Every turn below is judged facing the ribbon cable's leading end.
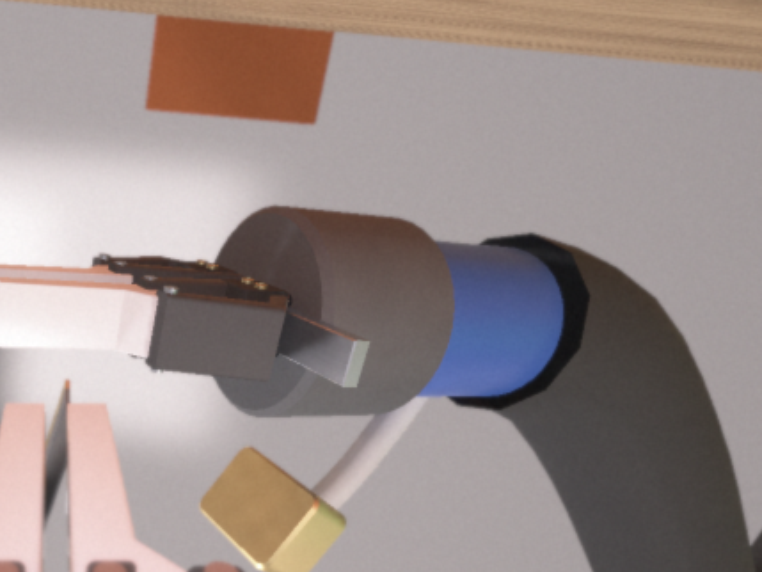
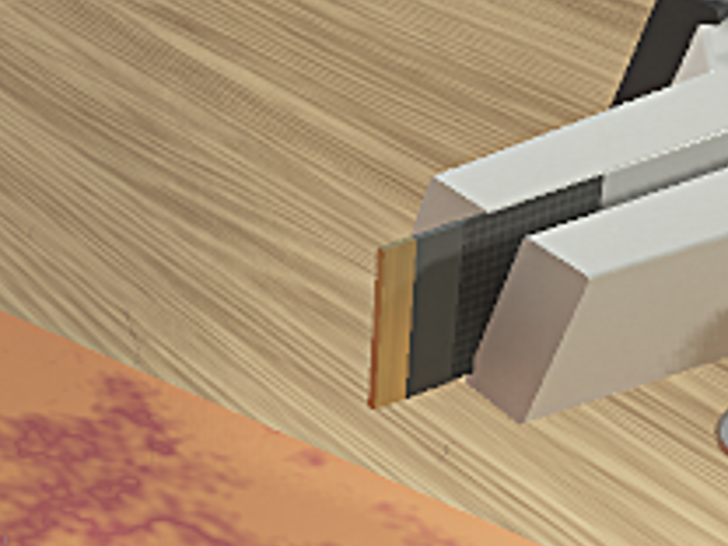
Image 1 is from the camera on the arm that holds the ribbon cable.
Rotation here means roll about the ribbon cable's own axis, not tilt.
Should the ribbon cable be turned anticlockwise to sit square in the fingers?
No
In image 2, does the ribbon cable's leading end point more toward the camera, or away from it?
Toward
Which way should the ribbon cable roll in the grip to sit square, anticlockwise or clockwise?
Clockwise
